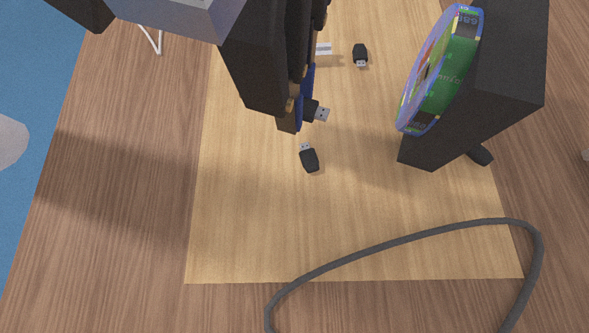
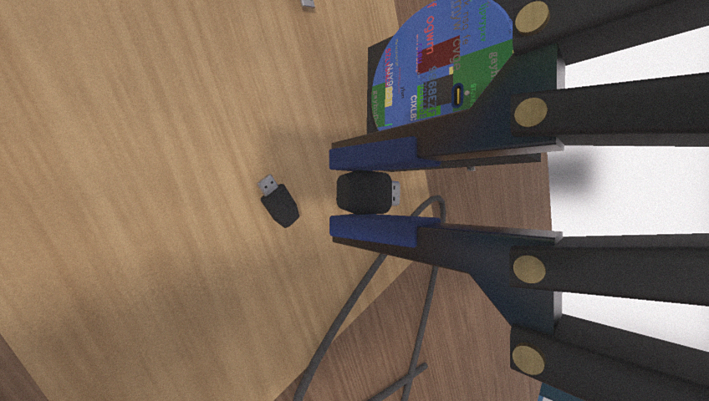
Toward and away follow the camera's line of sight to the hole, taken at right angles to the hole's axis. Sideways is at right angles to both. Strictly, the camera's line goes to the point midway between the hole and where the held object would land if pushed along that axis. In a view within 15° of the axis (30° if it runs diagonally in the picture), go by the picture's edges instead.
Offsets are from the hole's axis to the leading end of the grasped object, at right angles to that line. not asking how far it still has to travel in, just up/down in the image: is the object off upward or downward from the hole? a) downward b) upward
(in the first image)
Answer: a

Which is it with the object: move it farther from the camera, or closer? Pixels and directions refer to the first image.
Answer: Move it farther from the camera, 27.6 mm.

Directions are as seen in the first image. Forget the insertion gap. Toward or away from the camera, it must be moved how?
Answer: Away from the camera

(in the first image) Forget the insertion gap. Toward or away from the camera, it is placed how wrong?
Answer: Too much toward the camera
